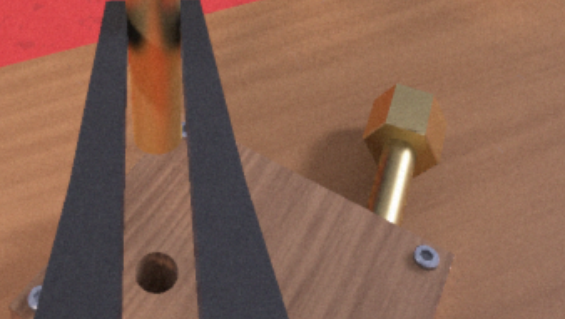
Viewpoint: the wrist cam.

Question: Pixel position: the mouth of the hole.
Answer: [156, 272]
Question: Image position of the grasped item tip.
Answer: [157, 136]
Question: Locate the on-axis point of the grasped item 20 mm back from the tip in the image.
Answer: [155, 64]
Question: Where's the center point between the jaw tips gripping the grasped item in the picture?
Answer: [153, 12]
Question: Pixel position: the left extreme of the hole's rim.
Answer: [134, 273]
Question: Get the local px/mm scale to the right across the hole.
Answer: 4.0
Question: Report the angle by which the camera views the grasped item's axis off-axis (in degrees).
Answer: 45
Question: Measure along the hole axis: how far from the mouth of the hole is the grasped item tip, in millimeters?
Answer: 44.1 mm
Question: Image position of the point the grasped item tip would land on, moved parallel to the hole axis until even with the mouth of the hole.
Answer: [161, 257]
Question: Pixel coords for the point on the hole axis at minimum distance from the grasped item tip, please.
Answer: [151, 150]
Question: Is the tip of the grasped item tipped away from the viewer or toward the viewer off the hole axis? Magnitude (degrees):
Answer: 4° toward
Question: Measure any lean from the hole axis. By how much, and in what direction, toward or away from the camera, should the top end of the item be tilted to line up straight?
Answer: 4° toward the camera
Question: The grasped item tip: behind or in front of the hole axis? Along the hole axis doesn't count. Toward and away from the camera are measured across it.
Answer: Behind
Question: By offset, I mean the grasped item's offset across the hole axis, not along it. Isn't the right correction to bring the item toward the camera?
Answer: Yes
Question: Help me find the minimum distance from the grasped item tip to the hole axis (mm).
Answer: 4.1
